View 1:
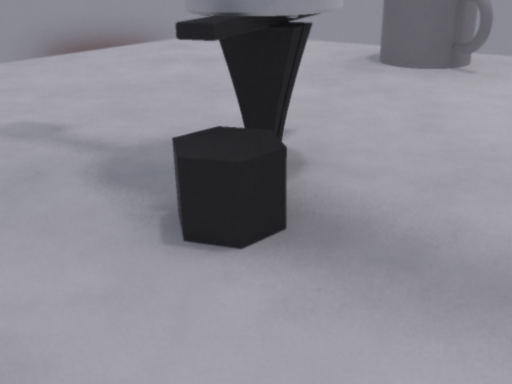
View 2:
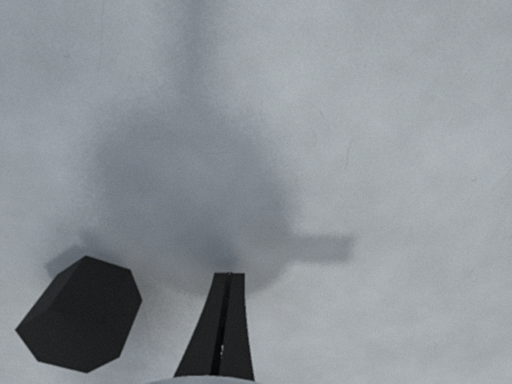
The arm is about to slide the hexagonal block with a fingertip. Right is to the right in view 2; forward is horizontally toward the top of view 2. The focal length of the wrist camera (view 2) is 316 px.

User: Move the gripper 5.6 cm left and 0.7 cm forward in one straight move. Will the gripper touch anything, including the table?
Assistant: Yes.

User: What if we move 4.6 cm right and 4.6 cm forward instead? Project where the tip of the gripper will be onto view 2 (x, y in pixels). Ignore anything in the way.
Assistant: (342, 195)
